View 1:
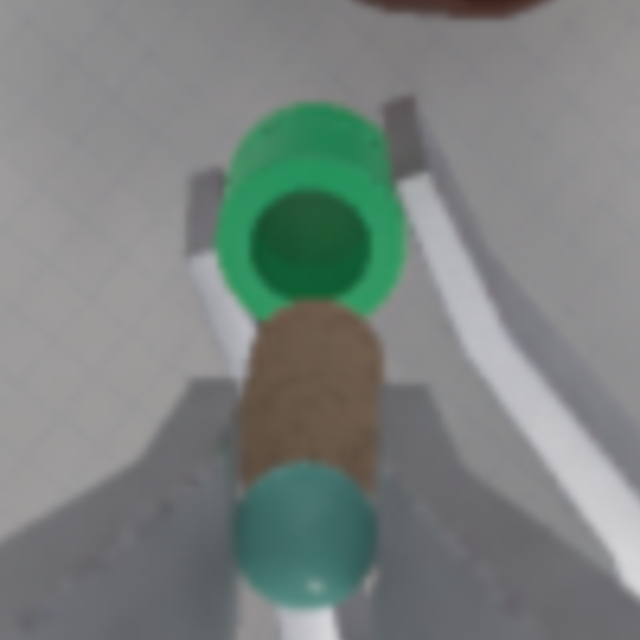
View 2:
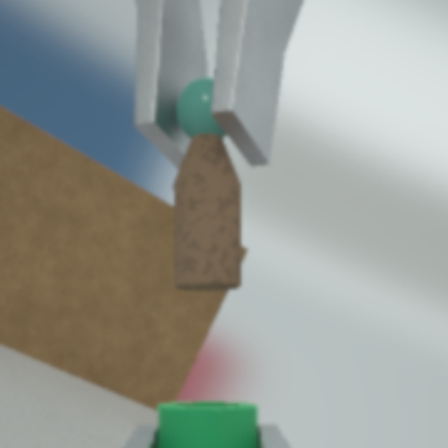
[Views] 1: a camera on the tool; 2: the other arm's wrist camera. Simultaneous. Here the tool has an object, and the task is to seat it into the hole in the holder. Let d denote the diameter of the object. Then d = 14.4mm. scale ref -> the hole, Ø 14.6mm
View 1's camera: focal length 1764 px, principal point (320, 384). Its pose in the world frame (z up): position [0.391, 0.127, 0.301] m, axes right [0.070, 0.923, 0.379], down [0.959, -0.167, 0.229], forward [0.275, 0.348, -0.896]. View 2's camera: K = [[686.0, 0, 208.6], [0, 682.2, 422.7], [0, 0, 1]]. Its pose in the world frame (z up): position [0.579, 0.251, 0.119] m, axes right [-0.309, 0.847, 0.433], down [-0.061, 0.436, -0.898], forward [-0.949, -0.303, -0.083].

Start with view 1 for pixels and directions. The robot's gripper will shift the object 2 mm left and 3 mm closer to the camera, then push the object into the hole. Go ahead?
Yes. It's already straight, so go ahead.
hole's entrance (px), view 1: (310, 247)
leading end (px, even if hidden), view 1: (316, 360)
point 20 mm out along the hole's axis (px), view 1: (305, 313)
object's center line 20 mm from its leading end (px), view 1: (310, 447)
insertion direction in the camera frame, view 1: [0.02, -0.42, 0.91]
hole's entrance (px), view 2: (207, 404)
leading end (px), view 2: (207, 288)
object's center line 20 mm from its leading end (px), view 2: (207, 193)
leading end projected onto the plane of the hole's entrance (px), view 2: (208, 405)
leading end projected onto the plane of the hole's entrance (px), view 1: (321, 272)
